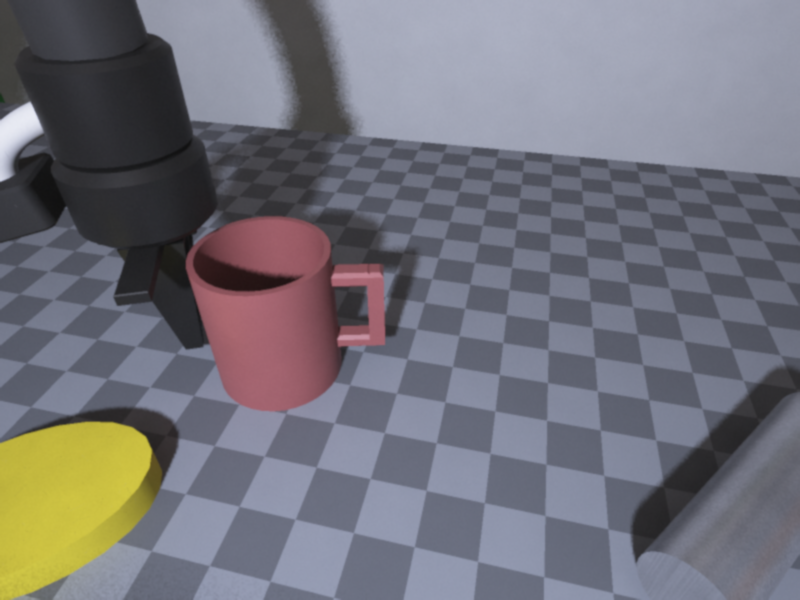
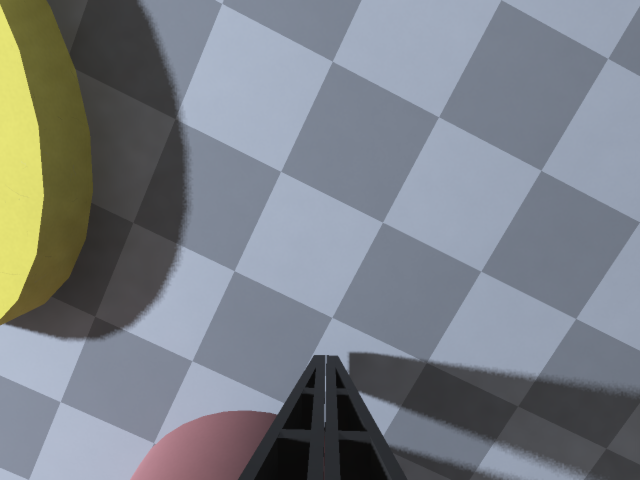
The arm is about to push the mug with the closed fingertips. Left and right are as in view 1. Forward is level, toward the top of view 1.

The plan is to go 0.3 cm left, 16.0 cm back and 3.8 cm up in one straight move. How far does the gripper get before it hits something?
All the way
